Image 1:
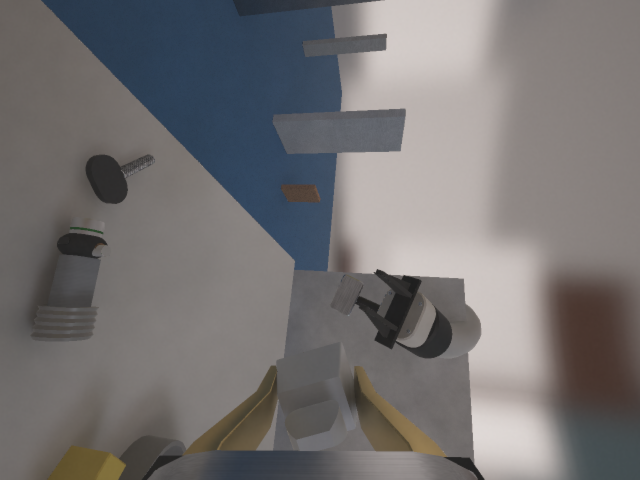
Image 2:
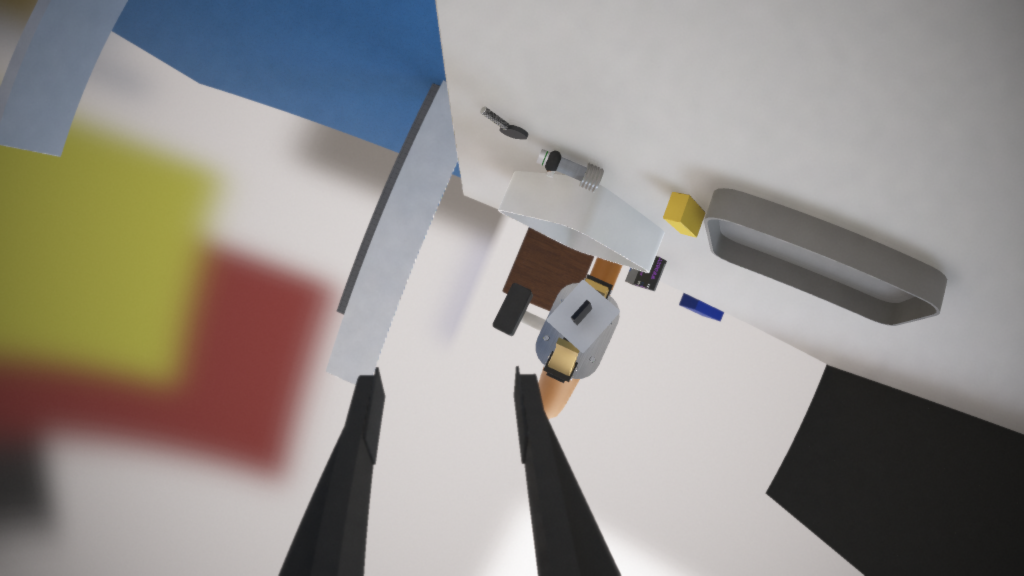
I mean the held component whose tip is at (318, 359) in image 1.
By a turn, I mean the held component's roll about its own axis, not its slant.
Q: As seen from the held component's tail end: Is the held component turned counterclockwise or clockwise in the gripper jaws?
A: Counterclockwise
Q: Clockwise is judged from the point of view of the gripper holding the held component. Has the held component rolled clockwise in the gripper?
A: No
